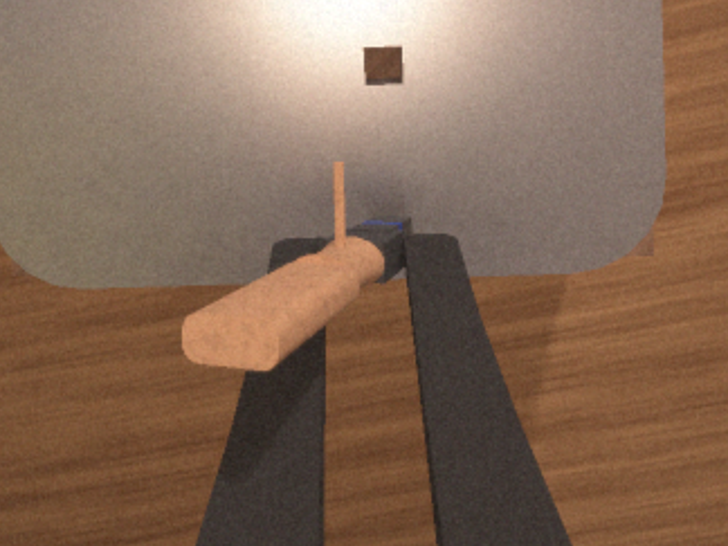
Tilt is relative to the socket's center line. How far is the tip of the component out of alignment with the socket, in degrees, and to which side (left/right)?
18 degrees, right

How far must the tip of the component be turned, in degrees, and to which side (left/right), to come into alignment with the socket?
18 degrees, left

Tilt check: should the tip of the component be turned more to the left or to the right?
left

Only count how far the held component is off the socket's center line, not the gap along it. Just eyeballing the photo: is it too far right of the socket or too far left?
It's too far right.

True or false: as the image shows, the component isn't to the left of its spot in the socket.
True

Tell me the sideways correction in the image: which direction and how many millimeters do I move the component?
Left, 2 mm

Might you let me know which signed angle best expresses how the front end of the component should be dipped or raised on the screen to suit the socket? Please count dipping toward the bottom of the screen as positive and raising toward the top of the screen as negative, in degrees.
-10°

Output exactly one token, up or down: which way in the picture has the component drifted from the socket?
down

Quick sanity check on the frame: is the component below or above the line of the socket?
Below
